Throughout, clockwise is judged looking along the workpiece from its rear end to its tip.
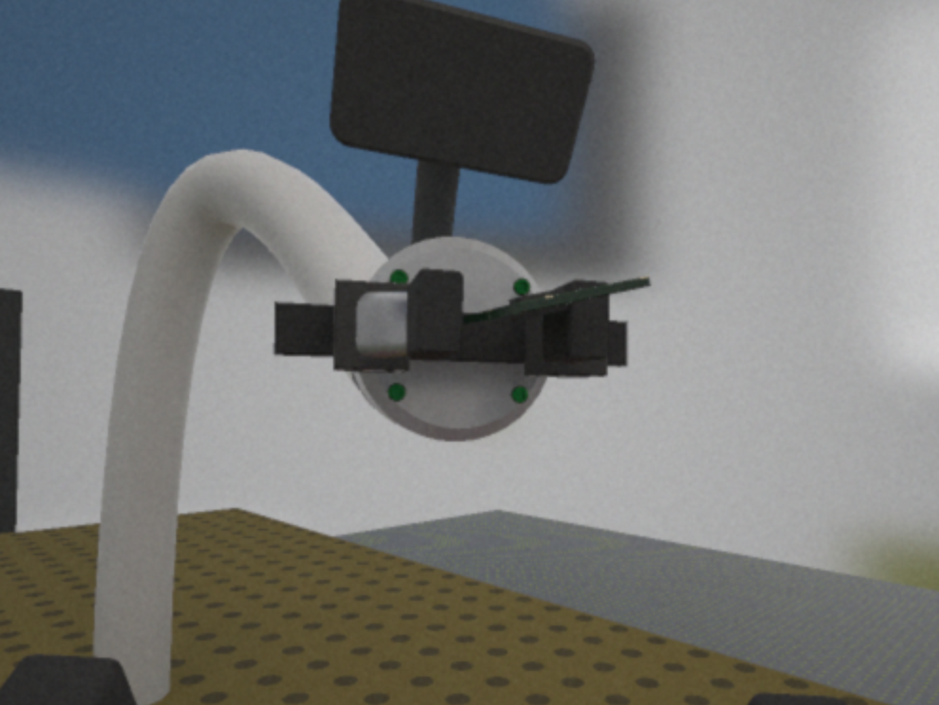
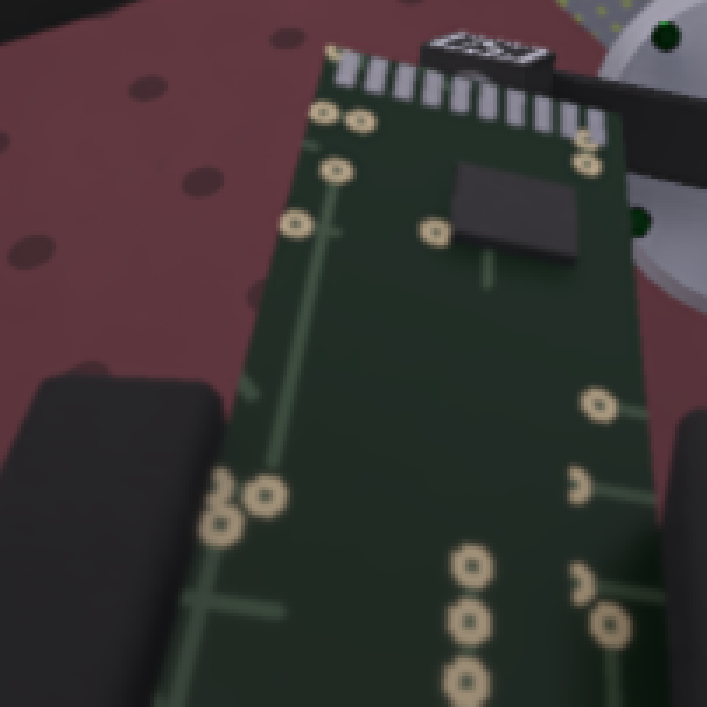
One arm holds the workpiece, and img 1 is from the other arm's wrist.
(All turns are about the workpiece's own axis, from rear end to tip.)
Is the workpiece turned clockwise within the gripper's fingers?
yes

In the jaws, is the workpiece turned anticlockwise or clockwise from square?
clockwise
